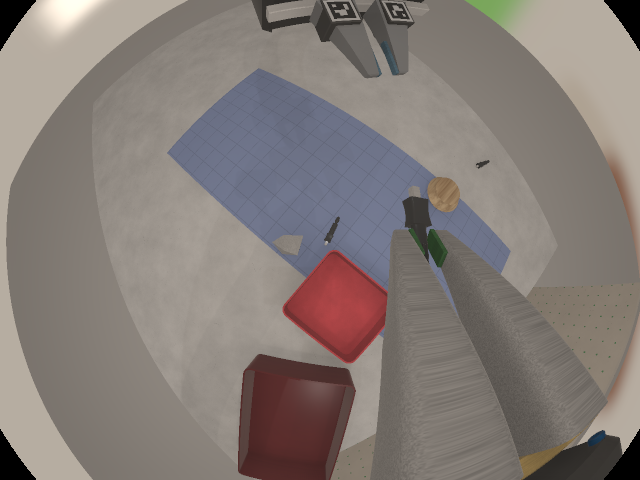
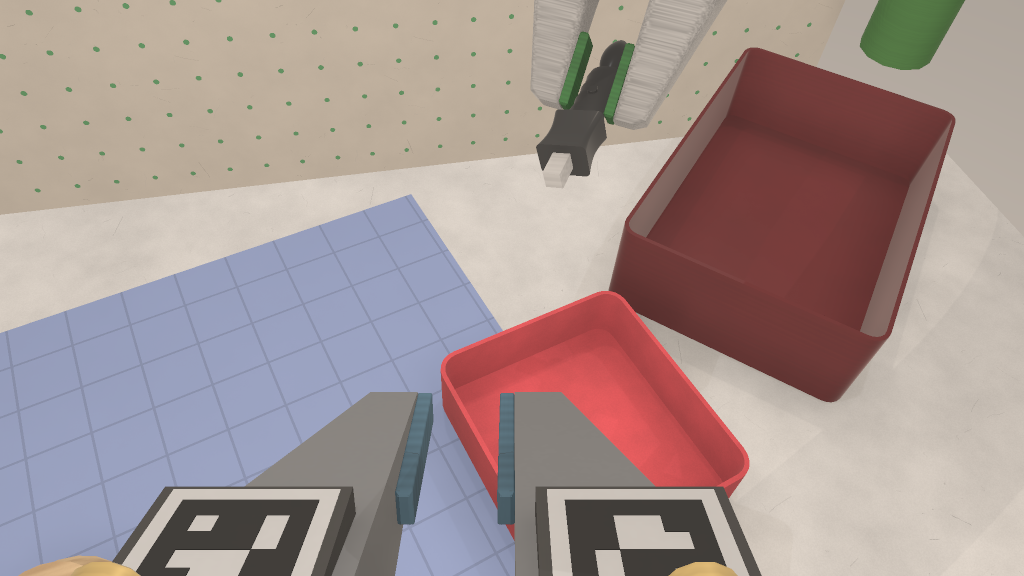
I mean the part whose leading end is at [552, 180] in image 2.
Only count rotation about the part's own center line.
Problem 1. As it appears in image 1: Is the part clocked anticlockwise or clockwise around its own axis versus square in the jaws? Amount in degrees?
clockwise, 16 deg
